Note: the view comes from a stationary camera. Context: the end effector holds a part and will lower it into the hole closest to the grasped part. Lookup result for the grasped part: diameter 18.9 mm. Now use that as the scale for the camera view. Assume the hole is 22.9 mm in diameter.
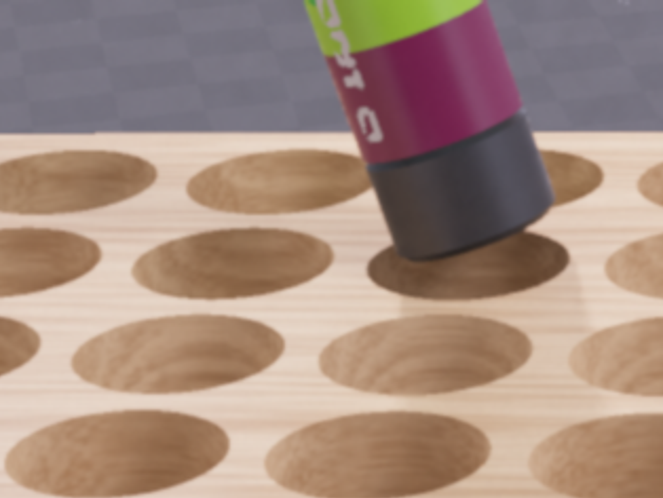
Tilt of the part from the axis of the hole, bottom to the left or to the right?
right
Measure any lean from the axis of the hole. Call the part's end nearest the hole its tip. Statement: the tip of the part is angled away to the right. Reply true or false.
true
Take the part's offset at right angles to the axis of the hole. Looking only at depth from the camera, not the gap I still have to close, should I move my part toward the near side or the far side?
Toward the near side.
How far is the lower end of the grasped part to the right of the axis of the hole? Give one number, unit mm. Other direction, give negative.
1.4
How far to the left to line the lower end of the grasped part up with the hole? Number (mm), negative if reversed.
1.4
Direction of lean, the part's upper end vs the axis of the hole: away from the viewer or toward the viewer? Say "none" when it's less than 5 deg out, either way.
away
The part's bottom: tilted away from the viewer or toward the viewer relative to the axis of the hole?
toward
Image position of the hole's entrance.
(468, 263)
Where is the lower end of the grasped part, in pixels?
(479, 233)
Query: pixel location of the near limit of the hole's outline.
(470, 300)
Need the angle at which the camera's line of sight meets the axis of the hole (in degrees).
69 deg
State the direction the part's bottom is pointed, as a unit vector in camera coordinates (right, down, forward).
[0.32, 0.89, 0.32]
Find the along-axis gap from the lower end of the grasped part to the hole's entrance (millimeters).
2.7 mm
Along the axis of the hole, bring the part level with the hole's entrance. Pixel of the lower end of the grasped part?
(480, 256)
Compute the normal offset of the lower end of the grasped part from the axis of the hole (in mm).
2.4 mm
